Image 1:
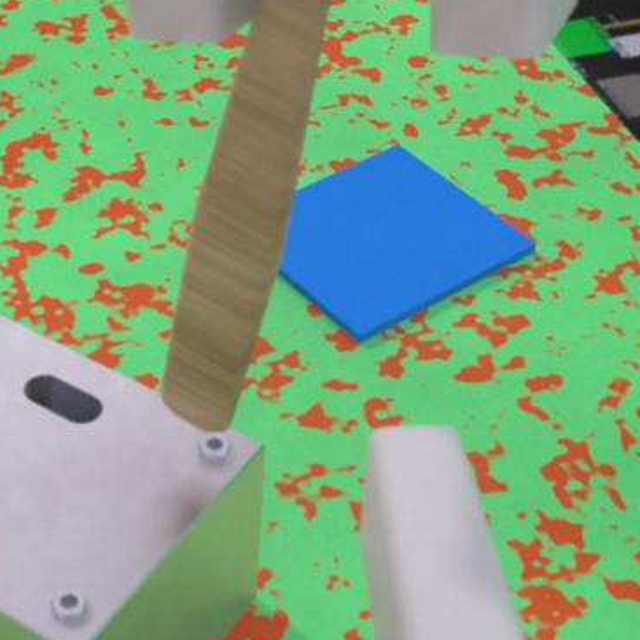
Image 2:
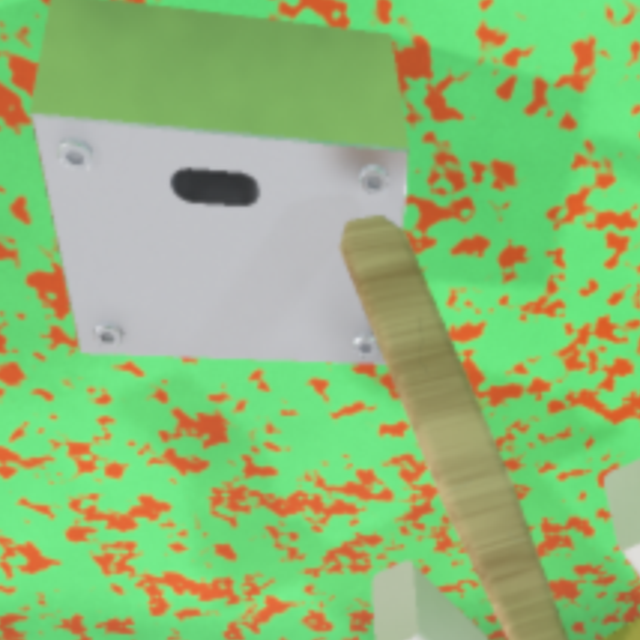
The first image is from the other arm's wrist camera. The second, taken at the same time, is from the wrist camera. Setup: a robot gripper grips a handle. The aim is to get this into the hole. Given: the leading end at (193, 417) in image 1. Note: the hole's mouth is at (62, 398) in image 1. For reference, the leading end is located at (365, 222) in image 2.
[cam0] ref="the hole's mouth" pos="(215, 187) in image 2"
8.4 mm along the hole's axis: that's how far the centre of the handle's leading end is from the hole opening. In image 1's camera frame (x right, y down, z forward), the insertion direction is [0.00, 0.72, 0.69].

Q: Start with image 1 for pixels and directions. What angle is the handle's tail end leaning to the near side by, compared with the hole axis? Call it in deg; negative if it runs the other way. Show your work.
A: Leading end at (193, 417)
50 mm back along its center line: (236, 241)
If it were straight, that would be at (197, 130)
The difference has a component of 91.0 px to the near side
At about 5.25 px/mm, that's 91.0 / 5.25 = 17.3 mm
Its tail end leans asin(17.3 / 50) = 20° that way, so its leading end points to the far side
=> 20

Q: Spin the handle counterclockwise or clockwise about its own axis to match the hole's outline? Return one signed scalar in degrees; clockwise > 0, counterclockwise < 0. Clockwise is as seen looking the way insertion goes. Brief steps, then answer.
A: Across its leading end, its midline runs from (173, 406) to (213, 429)
Matched to the hole, that would run from (174, 404) to (212, 430)
So it's rolled about 5° counterclockwise
=> 5

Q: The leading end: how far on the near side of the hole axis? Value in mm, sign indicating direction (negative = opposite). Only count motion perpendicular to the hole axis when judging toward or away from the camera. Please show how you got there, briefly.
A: Image 1: leading end at (193, 417), hole at (62, 398)
Image 2: leading end at (365, 222), hole at (215, 187)
Let g be the gap along the axis, d the offset away from image 1's camera, and s the offset to the right in image 1
s ≈ 19.1 mm
In image 1 it looks -4.0 mm out along the axis: 0.7 g + 0.71 d - 0.04 s = -4.0
In image 2 it looks 2.1 mm out along the axis: 0.55 g - 0.63 d - 0.55 s = 2.1
Solving: g = 8.3 mm, d = -12.8 mm
=> 12.8

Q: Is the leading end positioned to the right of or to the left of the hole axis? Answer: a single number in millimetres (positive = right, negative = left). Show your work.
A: Leading end at (193, 417), hole at (62, 398)
Gap along the axis ≈ 8.4 mm
Pushed straight in, it lands at (192, 457)
Its miss has a component of 127.9 px right
Scale that way ≈ 6.69 px/mm
Offset = 127.9 / 6.69 = 19.1 mm
=> 19.1

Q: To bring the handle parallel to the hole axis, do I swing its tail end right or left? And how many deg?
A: Left, 4°

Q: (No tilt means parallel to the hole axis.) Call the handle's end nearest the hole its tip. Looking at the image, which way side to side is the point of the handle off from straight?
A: Left
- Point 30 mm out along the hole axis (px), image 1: (52, 247)
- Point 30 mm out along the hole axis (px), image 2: (214, 307)
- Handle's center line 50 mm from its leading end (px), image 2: (473, 482)
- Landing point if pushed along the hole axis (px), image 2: (361, 192)

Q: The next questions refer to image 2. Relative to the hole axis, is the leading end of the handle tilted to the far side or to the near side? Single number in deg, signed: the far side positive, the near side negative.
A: -14

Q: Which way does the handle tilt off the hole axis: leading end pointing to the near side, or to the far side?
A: Near side

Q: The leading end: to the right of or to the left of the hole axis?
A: Right
